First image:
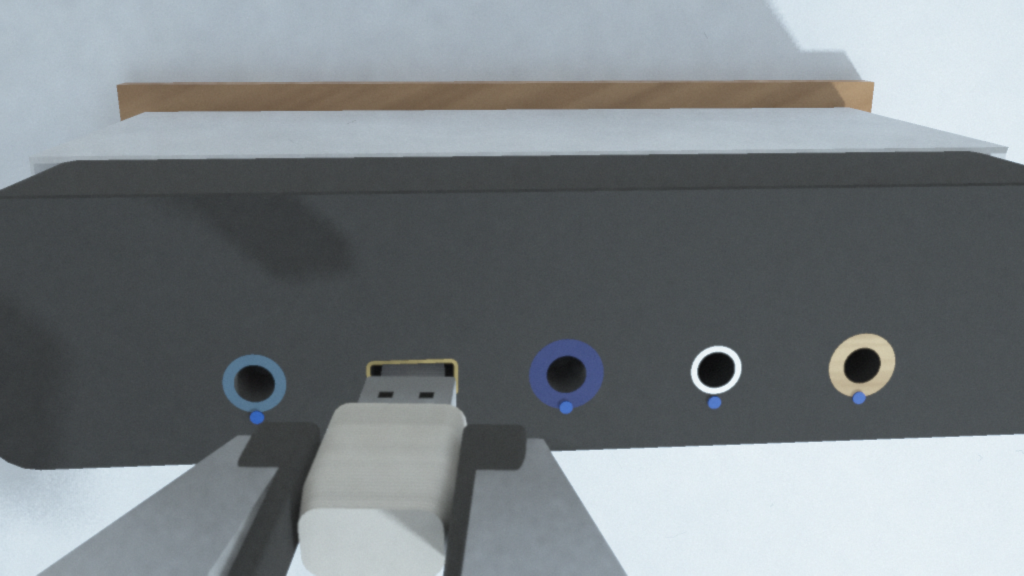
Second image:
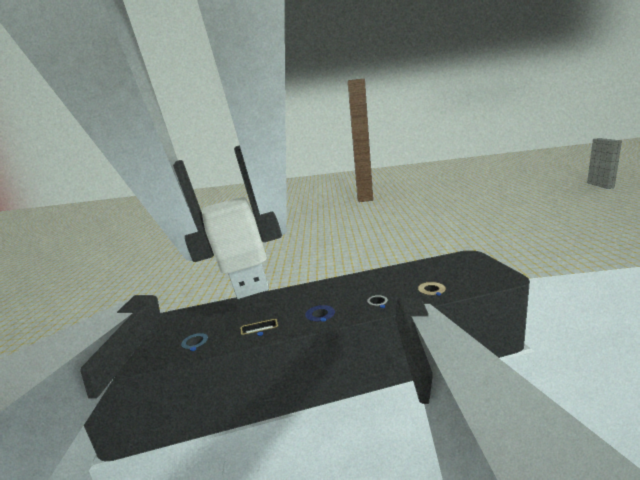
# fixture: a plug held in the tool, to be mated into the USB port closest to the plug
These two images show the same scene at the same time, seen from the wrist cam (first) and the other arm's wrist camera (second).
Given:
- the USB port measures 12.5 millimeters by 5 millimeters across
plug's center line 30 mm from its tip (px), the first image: [378, 519]
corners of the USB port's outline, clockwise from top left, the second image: [242, 326], [275, 319], [276, 326], [242, 334]
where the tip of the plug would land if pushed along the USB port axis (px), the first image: [413, 356]
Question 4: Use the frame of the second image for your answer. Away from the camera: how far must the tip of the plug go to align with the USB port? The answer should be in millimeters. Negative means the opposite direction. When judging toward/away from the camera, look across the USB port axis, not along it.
-4
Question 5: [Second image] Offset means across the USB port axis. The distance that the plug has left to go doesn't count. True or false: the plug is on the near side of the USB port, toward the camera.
False
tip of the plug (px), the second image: [253, 291]
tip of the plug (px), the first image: [412, 390]
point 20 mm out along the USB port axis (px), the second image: [249, 278]
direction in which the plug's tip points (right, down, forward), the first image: [0.02, -0.35, 0.94]
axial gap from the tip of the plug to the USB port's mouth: 13 mm
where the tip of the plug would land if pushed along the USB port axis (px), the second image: [259, 321]
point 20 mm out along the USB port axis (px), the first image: [410, 438]
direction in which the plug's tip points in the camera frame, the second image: [0.20, 0.89, 0.42]
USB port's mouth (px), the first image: [412, 378]
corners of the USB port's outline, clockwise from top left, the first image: [369, 364], [454, 362], [454, 393], [371, 395]
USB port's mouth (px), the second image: [259, 326]
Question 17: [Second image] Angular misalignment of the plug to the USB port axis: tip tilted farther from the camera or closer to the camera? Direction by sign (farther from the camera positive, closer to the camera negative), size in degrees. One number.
+3.4
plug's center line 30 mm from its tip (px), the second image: [228, 217]
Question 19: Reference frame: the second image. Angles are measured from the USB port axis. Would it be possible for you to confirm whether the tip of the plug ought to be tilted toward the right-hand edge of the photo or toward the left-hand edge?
It ought to be tilted toward the left-hand edge.
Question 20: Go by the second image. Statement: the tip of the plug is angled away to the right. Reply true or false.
true
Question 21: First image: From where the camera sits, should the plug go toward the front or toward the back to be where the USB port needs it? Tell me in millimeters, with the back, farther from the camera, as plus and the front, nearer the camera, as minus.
+4 mm
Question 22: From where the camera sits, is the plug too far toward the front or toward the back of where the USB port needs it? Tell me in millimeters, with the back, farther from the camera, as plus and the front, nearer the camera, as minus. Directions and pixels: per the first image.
-4 mm
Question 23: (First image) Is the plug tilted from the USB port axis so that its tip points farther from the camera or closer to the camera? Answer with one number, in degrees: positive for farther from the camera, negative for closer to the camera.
-4.0
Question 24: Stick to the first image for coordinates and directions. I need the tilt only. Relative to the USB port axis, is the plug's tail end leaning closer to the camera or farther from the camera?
farther
